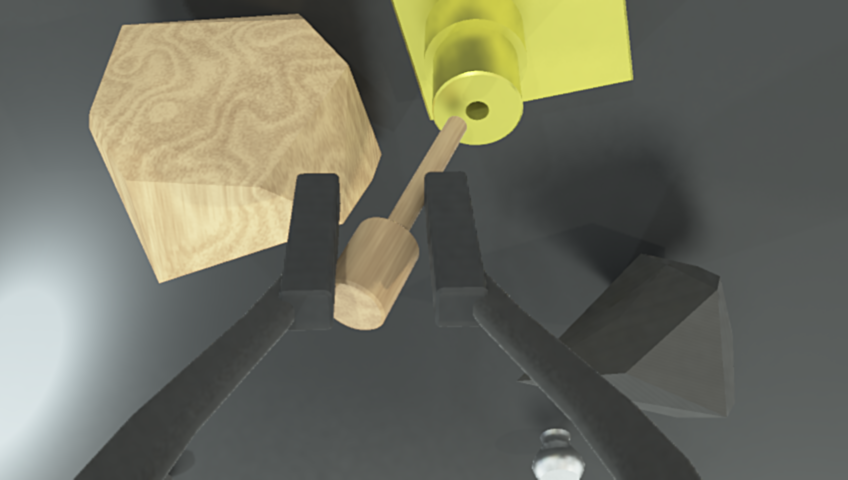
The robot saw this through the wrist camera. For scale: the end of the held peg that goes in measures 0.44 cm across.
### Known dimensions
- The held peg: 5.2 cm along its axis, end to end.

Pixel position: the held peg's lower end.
(456, 124)

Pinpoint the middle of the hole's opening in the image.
(477, 110)

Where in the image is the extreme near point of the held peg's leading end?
(456, 116)

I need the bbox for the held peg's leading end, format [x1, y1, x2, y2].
[446, 115, 467, 133]

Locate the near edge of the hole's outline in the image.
(477, 101)

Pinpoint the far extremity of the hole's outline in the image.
(477, 120)

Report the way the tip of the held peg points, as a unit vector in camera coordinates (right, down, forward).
[0.36, -0.67, 0.65]

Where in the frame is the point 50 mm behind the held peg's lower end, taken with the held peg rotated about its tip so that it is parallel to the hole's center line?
(459, 316)

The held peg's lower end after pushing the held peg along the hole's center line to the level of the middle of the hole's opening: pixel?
(456, 114)

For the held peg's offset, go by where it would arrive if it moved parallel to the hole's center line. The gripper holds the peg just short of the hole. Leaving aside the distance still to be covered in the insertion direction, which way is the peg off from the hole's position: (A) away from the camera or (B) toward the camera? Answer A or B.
A

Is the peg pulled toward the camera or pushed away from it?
pushed

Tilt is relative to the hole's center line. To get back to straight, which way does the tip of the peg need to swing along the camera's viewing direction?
Toward the camera

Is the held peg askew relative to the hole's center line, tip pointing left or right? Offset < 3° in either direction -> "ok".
Right

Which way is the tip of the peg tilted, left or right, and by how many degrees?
Right, 20 degrees

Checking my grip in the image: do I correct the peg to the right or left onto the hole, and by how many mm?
Right, 4.3 mm

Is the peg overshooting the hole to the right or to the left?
left
